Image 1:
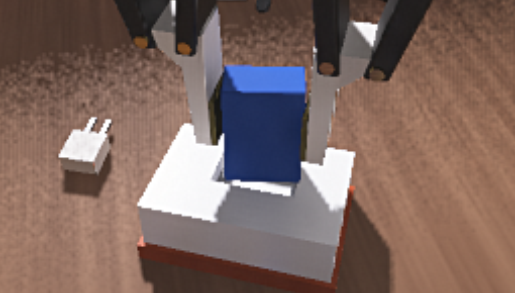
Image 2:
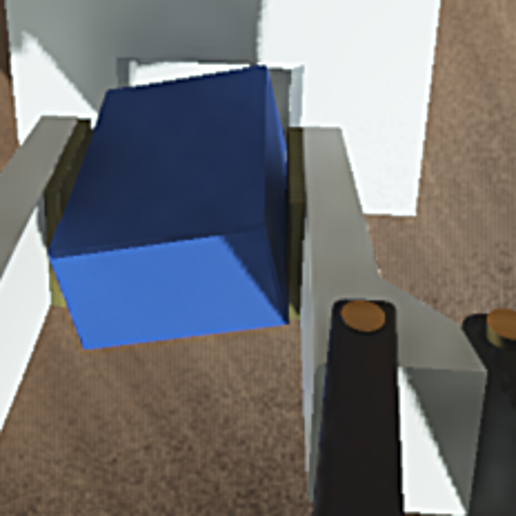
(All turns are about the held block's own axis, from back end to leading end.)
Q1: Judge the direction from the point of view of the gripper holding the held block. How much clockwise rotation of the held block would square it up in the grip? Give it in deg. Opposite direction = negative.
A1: 13.0

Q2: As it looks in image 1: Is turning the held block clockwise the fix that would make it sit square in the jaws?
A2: yes

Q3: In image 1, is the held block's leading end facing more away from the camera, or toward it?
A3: away

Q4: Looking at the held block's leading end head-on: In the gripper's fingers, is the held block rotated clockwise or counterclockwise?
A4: clockwise

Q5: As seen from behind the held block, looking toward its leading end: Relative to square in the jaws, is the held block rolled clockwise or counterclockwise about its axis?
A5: counterclockwise
